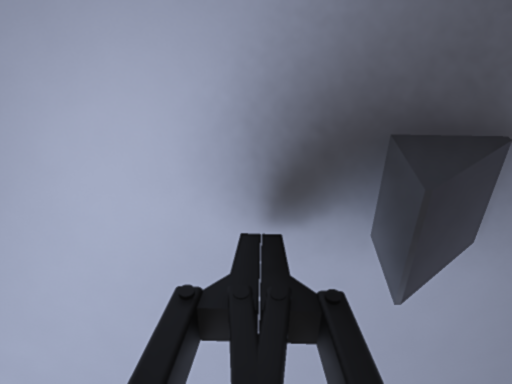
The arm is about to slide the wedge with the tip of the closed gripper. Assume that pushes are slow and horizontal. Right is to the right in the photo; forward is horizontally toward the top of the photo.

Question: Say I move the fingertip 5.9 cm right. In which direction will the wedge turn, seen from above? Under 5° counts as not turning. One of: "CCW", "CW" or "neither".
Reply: CCW

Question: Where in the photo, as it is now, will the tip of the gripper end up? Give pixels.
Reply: [429, 252]

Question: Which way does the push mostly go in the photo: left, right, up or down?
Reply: right

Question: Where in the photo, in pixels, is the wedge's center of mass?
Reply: [429, 209]

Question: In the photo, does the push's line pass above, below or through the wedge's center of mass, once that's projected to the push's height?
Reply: Below it
